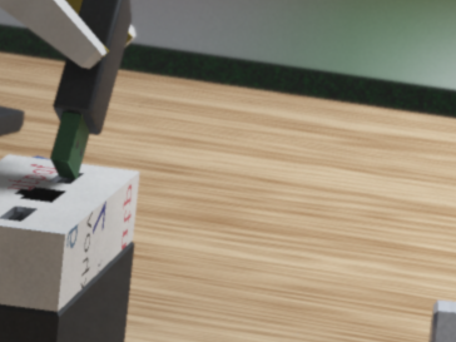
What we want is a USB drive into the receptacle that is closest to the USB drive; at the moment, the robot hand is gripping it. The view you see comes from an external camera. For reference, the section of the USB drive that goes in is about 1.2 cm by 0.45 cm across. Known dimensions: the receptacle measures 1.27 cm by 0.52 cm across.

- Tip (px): (63, 169)
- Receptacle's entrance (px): (66, 177)
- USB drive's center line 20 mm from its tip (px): (85, 90)
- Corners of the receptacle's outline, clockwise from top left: (47, 181), (63, 170), (84, 173), (70, 184)
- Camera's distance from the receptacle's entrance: 51.3 cm
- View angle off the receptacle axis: 77°
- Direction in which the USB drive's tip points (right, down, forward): [-0.15, 0.89, -0.43]
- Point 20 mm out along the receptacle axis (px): (74, 93)
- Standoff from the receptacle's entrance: 3.3 mm
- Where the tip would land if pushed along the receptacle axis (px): (62, 183)
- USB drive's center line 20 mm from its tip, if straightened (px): (71, 84)
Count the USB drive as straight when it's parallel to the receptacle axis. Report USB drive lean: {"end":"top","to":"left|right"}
{"end":"top","to":"right"}
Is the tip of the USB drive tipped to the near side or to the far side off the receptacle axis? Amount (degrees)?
31° to the near side
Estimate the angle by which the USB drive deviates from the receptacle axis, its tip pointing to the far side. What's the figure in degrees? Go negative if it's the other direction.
-31
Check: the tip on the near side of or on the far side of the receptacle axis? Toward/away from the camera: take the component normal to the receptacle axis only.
Near side
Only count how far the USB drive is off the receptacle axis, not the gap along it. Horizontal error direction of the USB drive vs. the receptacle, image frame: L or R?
L
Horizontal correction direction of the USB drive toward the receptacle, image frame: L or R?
R
